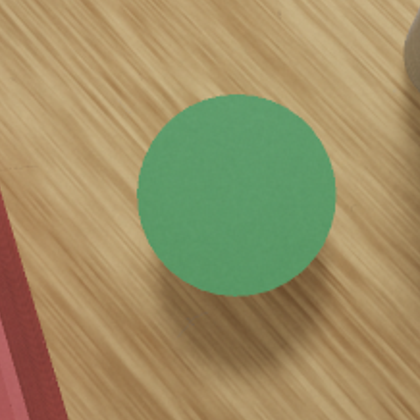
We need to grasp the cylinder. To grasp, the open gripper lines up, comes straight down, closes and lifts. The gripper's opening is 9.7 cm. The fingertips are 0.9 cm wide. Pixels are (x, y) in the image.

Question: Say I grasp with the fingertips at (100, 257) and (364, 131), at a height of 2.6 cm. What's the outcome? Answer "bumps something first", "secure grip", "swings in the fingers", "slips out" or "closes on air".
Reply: secure grip
